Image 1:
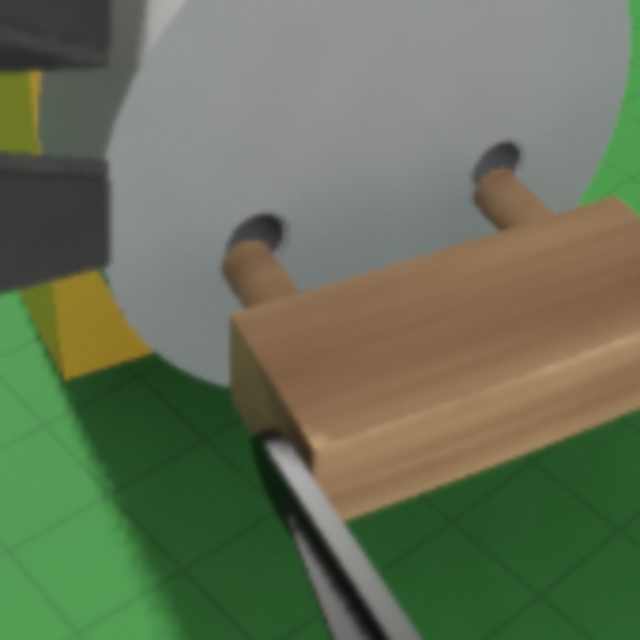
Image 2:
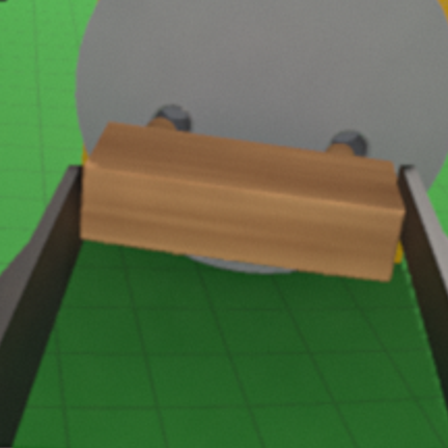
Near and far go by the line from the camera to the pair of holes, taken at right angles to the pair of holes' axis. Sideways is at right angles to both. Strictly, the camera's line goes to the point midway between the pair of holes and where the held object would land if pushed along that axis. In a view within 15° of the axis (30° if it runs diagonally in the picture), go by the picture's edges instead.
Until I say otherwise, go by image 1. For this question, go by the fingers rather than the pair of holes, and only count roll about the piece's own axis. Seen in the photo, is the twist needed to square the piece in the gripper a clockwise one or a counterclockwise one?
It's a counterclockwise twist.
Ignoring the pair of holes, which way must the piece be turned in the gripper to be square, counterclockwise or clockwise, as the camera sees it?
It must be turned counterclockwise in the gripper.
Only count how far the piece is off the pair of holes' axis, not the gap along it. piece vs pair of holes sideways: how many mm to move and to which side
2.6 mm, right
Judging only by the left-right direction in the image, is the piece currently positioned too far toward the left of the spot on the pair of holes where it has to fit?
Yes
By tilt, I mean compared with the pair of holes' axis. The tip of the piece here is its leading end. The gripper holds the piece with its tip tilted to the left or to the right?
The tip is tilted to the right.
